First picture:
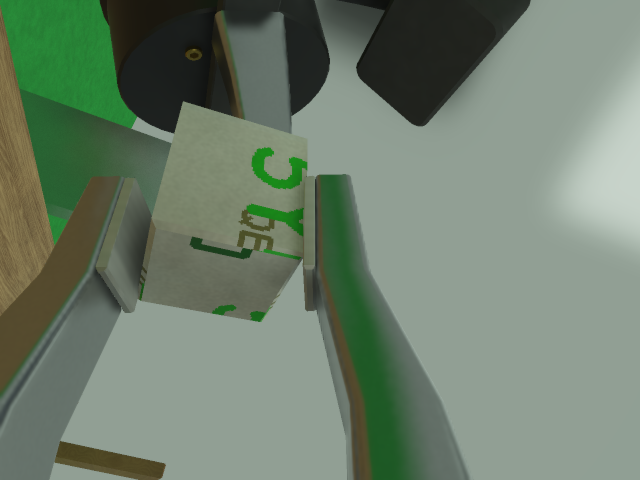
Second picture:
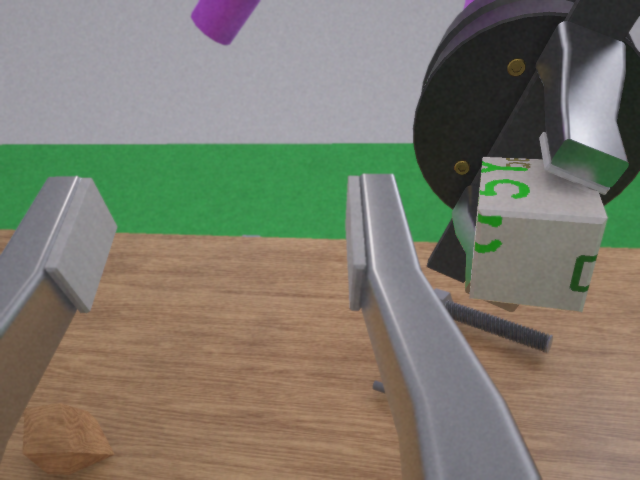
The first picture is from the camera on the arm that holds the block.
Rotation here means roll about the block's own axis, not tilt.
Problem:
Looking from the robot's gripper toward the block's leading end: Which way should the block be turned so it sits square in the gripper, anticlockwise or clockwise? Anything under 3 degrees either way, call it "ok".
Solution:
anticlockwise
